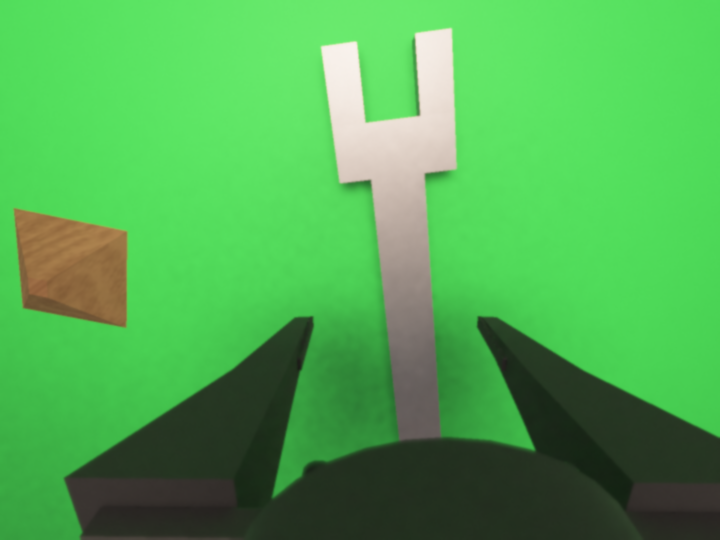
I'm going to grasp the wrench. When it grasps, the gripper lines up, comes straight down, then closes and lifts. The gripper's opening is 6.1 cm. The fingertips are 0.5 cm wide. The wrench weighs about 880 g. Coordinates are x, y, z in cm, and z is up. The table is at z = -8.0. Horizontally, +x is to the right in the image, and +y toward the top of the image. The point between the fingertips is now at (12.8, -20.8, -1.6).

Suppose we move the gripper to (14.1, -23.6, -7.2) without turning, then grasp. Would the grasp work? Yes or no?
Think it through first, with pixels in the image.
Open fingertips: (354, 321) and (468, 321)
Their height above the table: 0.8 cm
Way in: clear.
The fingers overlap it by 0.6 cm from their tips.
Width at the pads: 2.4 cm
Once gripped, the pads press on it about 5° from head-on.
Weight: about 880 g
Center of mass: (409, 318), 0.2 cm horizontally from the middle of where it's gripped
The pads can hold that.
Answer: Yes

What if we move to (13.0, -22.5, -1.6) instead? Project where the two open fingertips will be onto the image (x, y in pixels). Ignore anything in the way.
(320, 361) and (477, 361)

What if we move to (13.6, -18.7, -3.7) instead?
(338, 253) and (487, 252)

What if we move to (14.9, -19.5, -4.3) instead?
(370, 267) and (513, 266)

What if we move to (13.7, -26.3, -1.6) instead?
(339, 438) and (484, 439)

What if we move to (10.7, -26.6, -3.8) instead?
(280, 408) and (407, 408)

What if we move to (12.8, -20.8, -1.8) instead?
(314, 319) and (475, 319)

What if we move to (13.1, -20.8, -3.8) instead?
(328, 298) and (471, 298)
